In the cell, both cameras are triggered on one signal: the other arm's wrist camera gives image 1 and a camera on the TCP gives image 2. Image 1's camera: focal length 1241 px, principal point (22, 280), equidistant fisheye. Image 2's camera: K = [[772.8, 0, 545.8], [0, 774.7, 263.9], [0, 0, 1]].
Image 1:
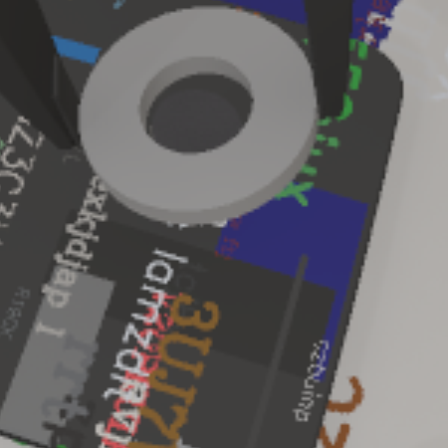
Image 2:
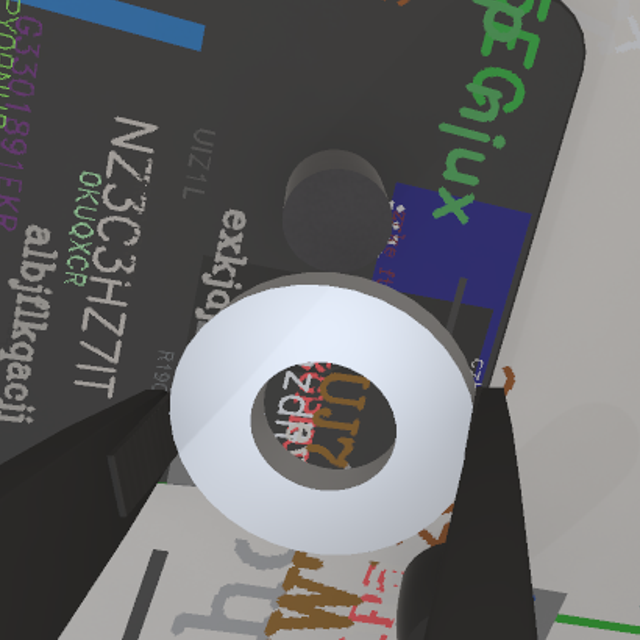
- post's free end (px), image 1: (197, 127)
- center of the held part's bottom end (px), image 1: (201, 120)
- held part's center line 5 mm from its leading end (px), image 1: (196, 104)
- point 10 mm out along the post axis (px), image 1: (202, 100)
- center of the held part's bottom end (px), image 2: (333, 409)
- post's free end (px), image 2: (338, 221)
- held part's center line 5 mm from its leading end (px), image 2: (323, 427)
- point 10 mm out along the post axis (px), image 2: (340, 238)
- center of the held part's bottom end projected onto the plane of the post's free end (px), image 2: (329, 322)
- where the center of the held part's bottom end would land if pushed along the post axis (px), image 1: (184, 207)
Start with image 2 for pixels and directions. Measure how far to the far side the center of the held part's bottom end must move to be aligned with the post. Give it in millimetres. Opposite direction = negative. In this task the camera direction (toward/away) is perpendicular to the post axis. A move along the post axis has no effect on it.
-18.1
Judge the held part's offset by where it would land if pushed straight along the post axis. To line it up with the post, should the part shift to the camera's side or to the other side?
the camera's side
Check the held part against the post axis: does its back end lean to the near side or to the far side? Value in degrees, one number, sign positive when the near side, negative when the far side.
+0.2
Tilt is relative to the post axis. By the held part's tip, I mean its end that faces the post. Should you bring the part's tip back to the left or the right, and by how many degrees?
The left, 15.7°
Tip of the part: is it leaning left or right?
Right.
